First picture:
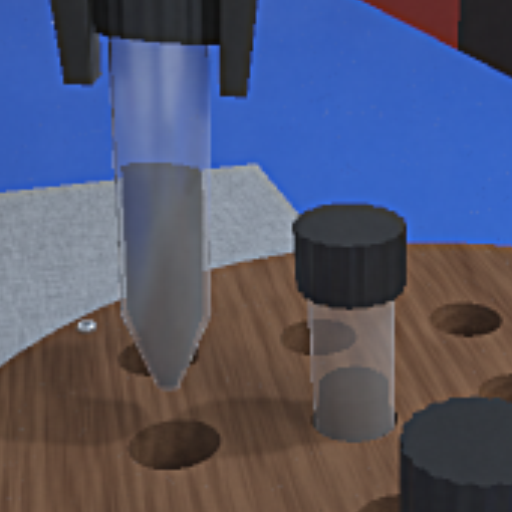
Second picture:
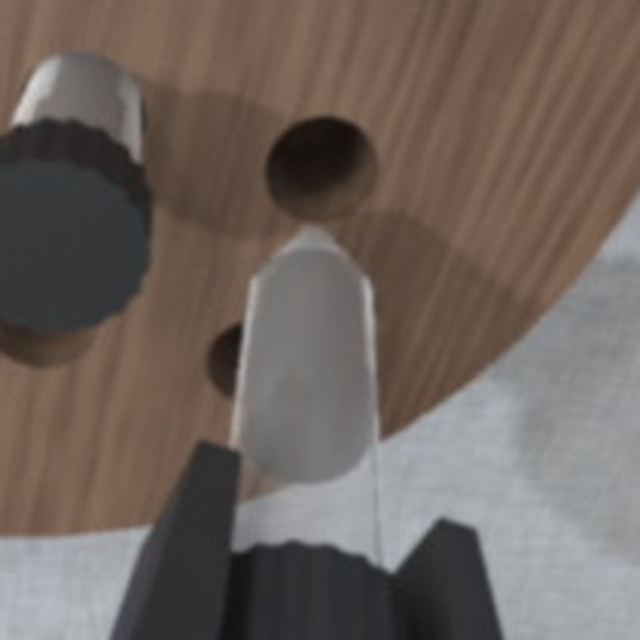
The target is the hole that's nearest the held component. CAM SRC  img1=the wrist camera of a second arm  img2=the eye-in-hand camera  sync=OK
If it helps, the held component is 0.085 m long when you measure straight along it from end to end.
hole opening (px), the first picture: (175, 443)
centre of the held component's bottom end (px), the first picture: (167, 387)
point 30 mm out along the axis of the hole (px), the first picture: (156, 322)
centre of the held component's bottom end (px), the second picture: (313, 238)
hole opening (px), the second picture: (322, 171)
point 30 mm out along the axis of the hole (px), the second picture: (351, 253)
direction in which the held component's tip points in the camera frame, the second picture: [0.03, -0.61, 0.79]
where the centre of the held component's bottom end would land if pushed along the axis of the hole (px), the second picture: (305, 212)
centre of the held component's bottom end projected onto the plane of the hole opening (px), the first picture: (173, 424)

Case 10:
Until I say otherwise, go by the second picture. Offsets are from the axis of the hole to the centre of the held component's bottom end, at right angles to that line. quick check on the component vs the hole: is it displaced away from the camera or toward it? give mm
away from the camera, 6 mm

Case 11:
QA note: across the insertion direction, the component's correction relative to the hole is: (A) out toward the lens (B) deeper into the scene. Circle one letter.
A

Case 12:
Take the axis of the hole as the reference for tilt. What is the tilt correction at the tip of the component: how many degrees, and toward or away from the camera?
3° away from the camera

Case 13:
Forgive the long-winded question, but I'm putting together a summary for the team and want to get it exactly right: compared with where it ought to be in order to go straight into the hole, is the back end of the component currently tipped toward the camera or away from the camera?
Away

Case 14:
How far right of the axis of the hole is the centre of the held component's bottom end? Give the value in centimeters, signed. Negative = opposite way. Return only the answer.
-0.5

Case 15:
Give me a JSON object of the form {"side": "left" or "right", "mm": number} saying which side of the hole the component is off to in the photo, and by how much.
{"side": "left", "mm": 5}
